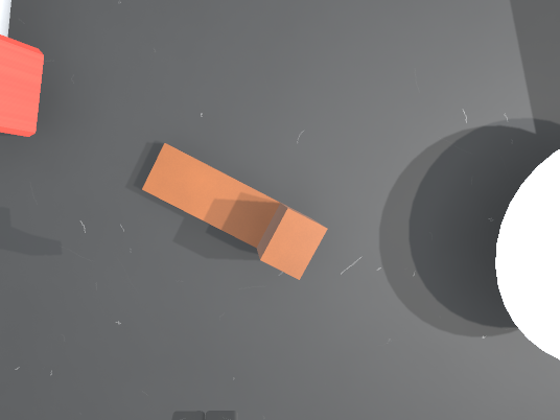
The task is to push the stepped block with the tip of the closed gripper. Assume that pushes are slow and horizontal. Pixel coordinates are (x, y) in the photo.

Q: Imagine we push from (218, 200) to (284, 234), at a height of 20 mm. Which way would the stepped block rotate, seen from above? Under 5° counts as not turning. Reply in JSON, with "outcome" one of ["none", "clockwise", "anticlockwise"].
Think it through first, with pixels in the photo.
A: In the photo, it goes mostly right.
The center of mass is at (253, 218).
The push's line passes through the center of mass.
Pushing right, through the center of mass, slides it with almost no turn.
Answer: {"outcome": "none"}
